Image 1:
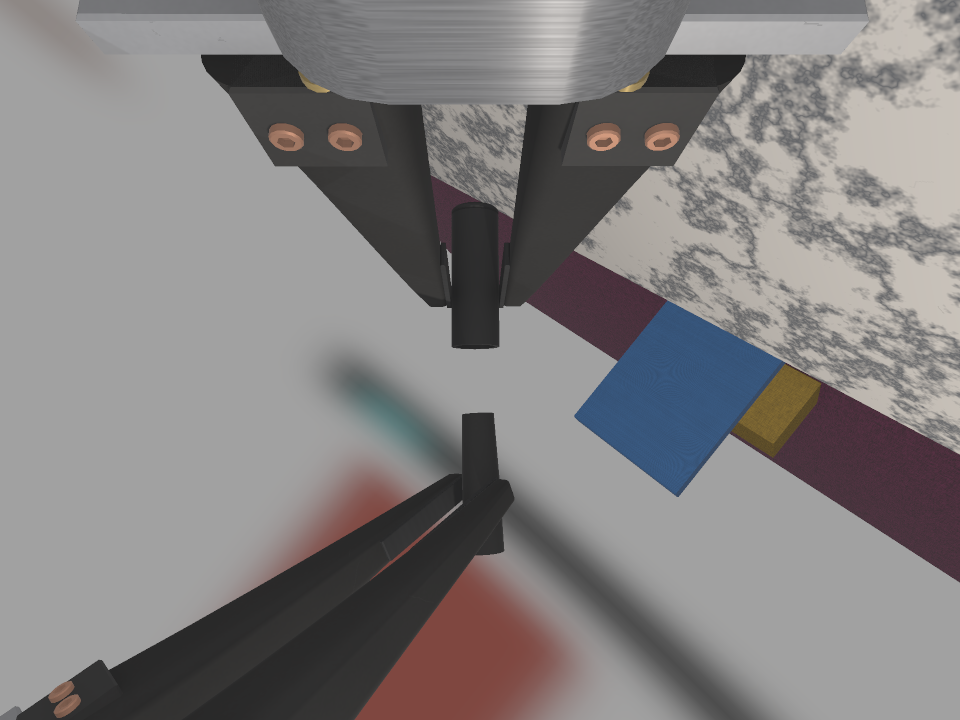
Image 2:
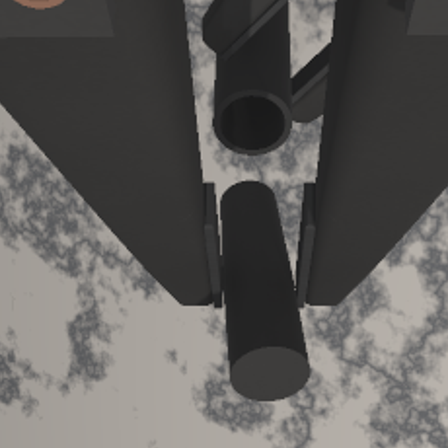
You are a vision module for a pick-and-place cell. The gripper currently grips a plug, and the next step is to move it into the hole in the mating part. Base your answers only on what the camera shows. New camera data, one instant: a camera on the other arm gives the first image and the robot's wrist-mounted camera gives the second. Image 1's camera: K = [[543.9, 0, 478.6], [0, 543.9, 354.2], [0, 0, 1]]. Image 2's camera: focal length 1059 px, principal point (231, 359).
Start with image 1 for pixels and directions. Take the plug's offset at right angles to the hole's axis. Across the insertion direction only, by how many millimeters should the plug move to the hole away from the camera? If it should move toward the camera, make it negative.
-2 mm
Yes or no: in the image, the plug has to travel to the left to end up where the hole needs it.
Yes
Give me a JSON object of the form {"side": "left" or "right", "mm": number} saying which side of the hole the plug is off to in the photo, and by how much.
{"side": "right", "mm": 1}
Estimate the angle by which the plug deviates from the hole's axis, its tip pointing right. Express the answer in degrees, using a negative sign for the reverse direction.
-2
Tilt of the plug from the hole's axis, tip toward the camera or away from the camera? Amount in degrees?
Away, 5°
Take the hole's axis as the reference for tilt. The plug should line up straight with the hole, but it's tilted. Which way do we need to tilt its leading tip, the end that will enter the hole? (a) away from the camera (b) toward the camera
b
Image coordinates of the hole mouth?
(475, 346)
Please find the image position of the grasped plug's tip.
(477, 413)
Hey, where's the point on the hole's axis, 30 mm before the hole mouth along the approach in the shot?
(475, 435)
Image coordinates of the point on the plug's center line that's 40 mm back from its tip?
(483, 536)
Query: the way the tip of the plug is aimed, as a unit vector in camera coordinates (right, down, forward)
[-0.04, -0.98, 0.18]
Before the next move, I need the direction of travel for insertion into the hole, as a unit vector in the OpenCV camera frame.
[0.00, -1.00, 0.09]
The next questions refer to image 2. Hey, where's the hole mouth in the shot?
(252, 123)
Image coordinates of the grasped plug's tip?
(248, 203)
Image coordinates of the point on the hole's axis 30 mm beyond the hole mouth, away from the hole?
(251, 221)
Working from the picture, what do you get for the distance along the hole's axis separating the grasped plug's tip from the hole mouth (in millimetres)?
23 mm
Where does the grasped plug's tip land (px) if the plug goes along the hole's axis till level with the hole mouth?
(249, 130)
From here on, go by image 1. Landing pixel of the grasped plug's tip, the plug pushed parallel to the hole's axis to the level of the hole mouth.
(477, 347)
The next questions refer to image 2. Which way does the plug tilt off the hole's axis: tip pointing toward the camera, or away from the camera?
Away
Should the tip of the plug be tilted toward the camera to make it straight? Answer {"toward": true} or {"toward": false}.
{"toward": true}
